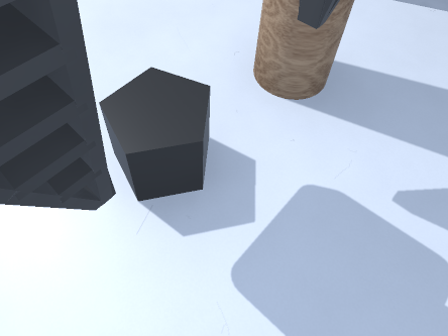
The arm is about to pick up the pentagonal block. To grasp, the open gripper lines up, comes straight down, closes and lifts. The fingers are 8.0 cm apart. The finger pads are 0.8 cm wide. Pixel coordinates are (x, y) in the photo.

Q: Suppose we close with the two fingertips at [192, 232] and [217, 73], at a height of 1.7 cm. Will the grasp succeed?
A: Yes.
